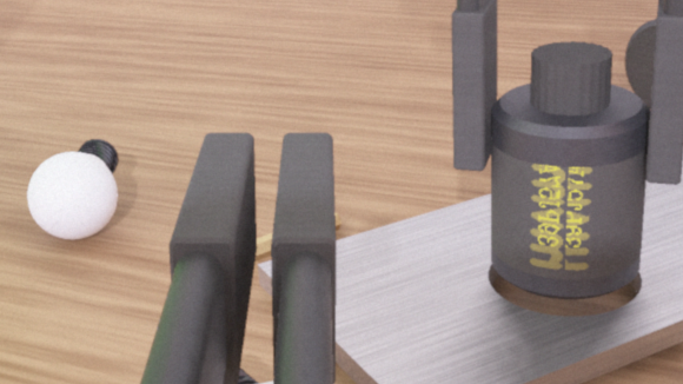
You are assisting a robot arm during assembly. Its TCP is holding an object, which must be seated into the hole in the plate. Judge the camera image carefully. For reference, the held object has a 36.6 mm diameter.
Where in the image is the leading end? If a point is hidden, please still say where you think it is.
[564, 266]
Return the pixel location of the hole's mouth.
[563, 276]
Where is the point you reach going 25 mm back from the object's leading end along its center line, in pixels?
[567, 175]
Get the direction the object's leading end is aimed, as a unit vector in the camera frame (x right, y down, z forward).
[0.06, 0.91, 0.40]
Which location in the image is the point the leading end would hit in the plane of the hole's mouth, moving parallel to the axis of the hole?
[563, 277]
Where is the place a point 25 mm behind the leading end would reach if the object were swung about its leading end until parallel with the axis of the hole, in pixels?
[567, 175]
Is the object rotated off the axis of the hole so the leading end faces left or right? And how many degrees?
0°
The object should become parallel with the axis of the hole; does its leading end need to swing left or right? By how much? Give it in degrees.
0°
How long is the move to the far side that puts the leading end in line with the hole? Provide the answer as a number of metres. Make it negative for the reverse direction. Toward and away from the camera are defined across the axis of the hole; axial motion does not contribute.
0.000
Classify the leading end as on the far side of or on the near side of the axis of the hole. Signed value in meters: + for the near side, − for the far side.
0.000
